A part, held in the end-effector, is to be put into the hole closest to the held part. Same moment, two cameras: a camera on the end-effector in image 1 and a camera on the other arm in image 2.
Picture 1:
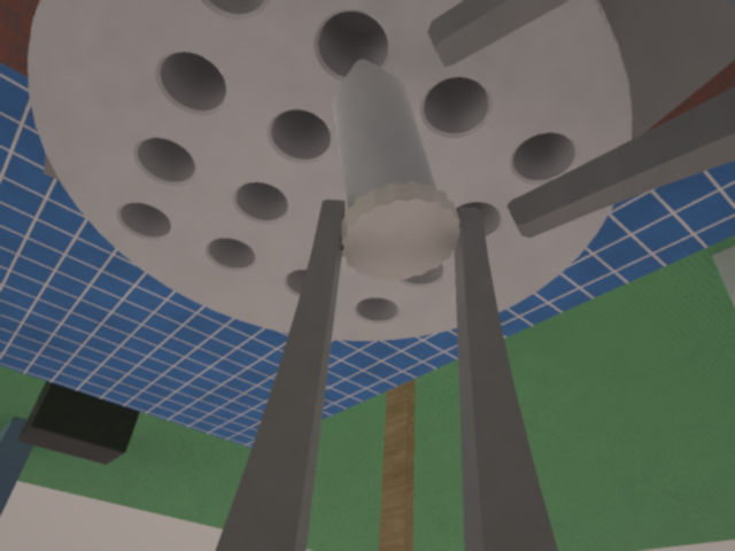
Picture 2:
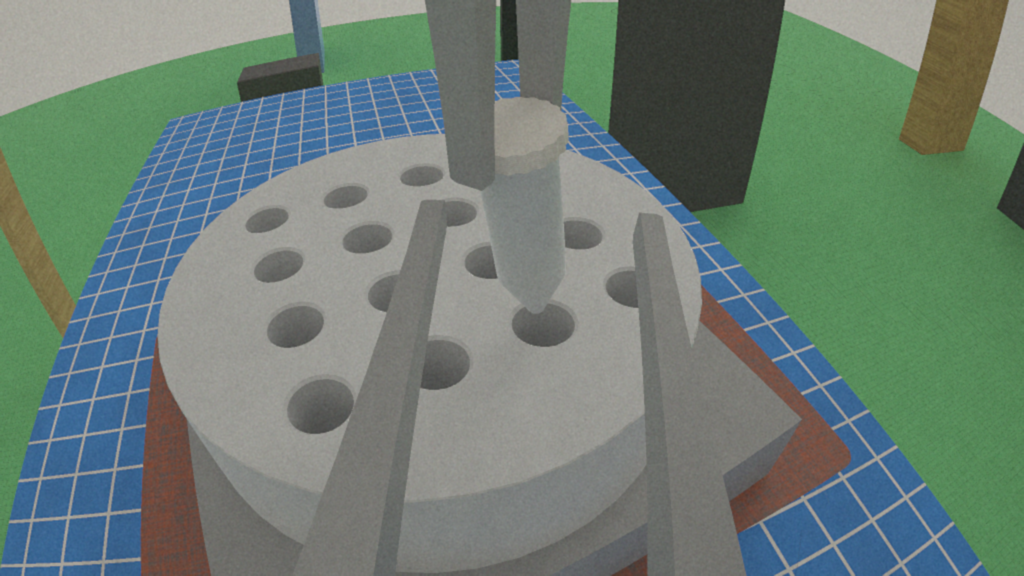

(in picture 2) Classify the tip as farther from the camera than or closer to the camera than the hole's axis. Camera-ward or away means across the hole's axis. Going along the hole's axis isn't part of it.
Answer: closer

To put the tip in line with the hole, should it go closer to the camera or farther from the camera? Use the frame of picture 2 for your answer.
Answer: farther
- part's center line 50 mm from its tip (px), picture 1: [384, 164]
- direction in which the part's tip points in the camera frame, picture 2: [0.12, 0.65, 0.75]
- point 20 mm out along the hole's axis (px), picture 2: [545, 281]
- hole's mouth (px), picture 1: [352, 48]
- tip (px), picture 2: [536, 307]
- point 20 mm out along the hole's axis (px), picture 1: [347, 80]
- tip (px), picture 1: [362, 67]
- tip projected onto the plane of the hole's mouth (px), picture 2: [535, 326]
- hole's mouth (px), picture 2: [543, 321]
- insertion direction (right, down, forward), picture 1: [0.07, -0.78, 0.62]

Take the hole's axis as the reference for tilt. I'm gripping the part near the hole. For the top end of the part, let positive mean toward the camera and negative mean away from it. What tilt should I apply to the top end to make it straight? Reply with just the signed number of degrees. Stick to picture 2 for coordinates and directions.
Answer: -10

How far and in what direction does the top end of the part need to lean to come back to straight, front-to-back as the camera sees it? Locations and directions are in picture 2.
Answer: 10° away from the camera
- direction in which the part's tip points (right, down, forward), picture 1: [-0.13, -0.78, 0.61]
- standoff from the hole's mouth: 10.0 mm
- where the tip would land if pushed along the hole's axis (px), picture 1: [364, 52]

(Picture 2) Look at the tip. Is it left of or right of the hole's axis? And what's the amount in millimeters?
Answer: left, 2.9 mm

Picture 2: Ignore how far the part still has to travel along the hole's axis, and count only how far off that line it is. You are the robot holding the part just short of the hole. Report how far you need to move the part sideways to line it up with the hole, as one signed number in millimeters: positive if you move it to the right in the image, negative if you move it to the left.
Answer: +2.9 mm

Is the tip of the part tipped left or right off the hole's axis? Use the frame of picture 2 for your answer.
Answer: right

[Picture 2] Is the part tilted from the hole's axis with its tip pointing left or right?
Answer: right
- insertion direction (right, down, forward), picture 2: [0.01, 0.77, 0.64]

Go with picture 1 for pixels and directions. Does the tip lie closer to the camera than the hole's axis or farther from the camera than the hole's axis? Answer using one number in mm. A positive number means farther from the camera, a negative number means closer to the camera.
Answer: 0.5
